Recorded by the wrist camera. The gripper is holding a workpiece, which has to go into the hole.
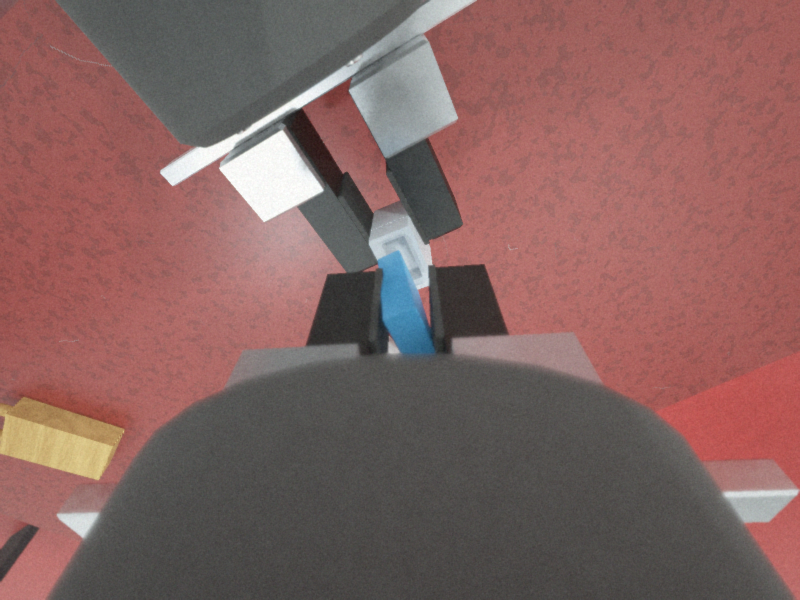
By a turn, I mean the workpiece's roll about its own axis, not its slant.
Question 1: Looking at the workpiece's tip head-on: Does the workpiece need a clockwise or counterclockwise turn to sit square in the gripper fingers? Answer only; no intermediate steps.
Counterclockwise
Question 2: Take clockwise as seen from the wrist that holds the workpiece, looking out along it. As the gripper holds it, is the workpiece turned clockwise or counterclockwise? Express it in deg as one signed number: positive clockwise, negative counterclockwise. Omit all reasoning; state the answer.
-19
